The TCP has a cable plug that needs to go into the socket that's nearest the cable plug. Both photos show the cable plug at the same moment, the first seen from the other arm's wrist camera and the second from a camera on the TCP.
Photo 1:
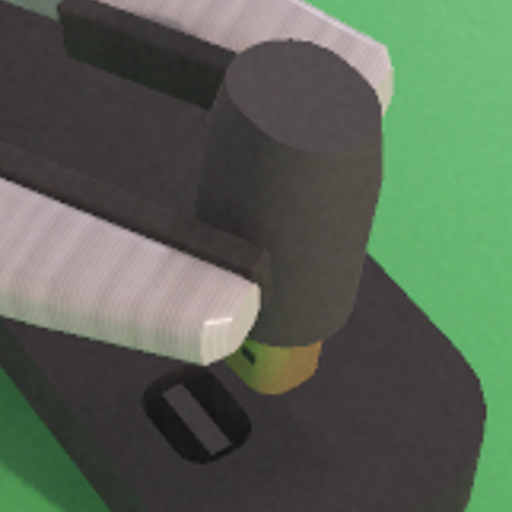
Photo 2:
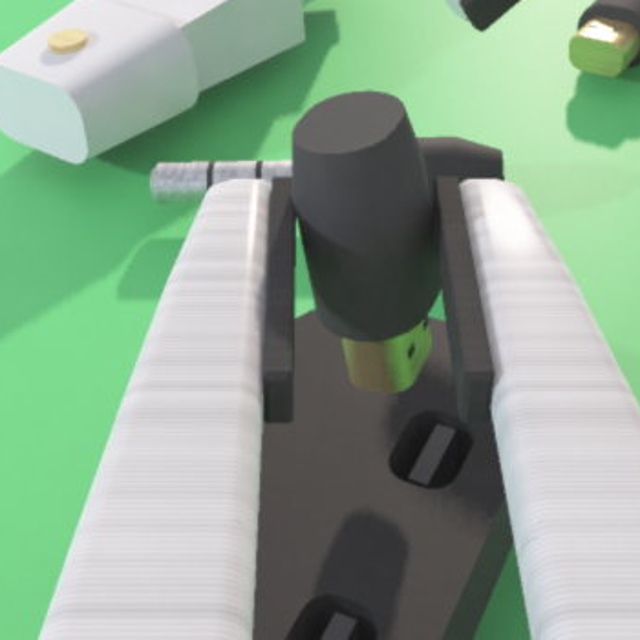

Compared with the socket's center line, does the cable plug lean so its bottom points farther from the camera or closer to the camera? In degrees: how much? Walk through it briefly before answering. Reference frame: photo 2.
Bottom at x=391, y=361
20 mm back along its center line: x=363, y=204
If it were straight, that would be at x=383, y=209
The difference has a component of 6.6 px farther from the camera
At about 5.94 px/mm, that's 6.6 / 5.94 = 1.1 mm
Its back end leans asin(1.1 / 20) = 3° that way, so its bottom points closer to the camera
So: 3° closer
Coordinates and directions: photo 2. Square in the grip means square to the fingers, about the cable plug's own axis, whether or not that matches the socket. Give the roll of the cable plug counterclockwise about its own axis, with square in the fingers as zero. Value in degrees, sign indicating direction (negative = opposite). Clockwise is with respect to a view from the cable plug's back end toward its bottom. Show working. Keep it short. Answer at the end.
Across its bottom, its midline runs from x=360, y=356 to x=423, y=366
Square in the fingers, that would run from x=357, y=365 to x=425, y=356
So it's rolled about 24° clockwise
So: -24
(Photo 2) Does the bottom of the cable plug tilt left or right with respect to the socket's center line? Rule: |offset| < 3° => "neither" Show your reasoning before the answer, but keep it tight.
Bottom at x=391, y=361
20 mm back along its center line: x=363, y=204
If it were straight, that would be at x=383, y=209
The difference has a component of 20.2 px left
At about 10.11 px/mm, that's 20.2 / 10.11 = 2.0 mm
Its back end leans asin(2.0 / 20) = 6° that way, so its bottom points right
So: Right
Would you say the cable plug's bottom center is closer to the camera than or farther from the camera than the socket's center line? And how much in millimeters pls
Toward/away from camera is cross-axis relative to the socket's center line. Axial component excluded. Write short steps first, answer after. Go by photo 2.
Photo 2: bottom at x=391, y=361, socket at x=432, y=448
Photo 1: bottom at x=260, y=348, socket at x=196, y=413
Let g be the gap along the axis, d the offset away from photo 2's camera, and s the offset to the right in photo 2
s ≈ -4.0 mm
In photo 2 it looks 8.9 mm out along the axis: 0.68 g + 0.74 d + 0.02 s = 8.9
In photo 1 it looks 5.5 mm out along the axis: 0.56 g - 0.46 d - 0.69 s = 5.5
Solving: g = 8.5 mm, d = 4.4 mm
So: 4.4 mm farther
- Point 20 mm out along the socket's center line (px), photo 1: x=190, y=276
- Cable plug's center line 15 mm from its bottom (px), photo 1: x=280, y=230
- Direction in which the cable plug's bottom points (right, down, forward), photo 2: [0.17, 0.88, 0.44]
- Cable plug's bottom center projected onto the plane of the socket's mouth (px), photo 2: x=394, y=418
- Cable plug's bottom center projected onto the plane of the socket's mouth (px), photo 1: x=259, y=403
